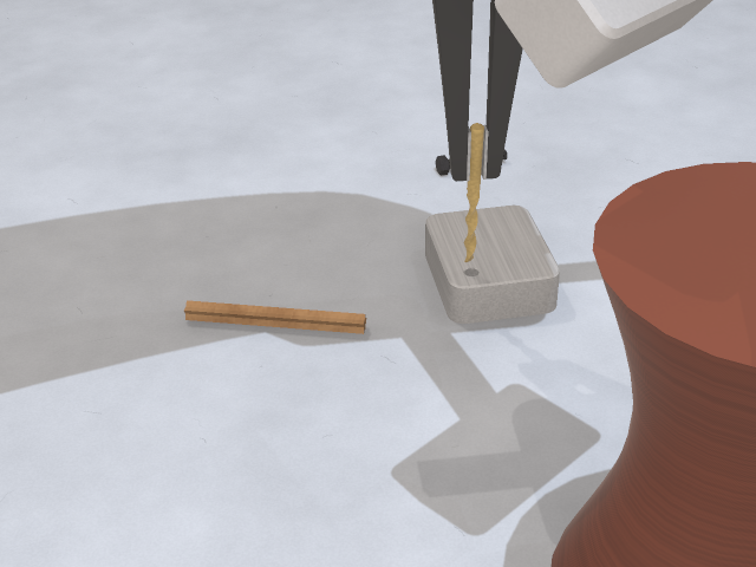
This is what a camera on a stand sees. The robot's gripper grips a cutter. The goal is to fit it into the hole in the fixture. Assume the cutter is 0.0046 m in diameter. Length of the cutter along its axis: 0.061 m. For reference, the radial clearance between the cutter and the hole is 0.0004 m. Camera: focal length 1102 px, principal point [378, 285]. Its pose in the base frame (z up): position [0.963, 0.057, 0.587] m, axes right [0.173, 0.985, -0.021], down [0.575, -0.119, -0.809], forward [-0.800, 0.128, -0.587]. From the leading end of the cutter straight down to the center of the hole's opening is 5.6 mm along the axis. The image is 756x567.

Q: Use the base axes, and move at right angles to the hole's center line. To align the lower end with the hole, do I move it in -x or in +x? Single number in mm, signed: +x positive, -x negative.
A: 0.6
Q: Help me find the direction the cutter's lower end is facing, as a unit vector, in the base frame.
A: [-0.17, 0.02, -0.98]
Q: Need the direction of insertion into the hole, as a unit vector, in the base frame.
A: [0.00, 0.00, -1.00]
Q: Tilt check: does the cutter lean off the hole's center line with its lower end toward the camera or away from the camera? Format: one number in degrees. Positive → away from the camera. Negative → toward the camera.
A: 10
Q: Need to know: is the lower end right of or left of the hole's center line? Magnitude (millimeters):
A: Left, 1.1 mm
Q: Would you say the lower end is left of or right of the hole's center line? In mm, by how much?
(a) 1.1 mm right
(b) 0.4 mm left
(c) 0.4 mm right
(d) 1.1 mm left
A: d
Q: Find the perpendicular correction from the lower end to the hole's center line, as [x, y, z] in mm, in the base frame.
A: [0.6, 0.9, 0.0]
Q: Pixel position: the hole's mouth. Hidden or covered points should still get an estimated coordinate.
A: [471, 272]
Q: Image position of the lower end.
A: [469, 259]
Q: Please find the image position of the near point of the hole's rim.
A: [471, 276]
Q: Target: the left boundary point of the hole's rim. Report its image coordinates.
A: [464, 271]
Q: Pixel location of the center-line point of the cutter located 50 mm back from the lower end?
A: [475, 152]
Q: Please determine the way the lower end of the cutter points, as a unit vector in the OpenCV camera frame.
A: [0.01, 0.70, 0.72]
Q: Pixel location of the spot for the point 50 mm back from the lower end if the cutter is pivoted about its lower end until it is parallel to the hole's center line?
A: [472, 138]
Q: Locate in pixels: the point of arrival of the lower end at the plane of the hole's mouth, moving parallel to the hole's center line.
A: [468, 271]
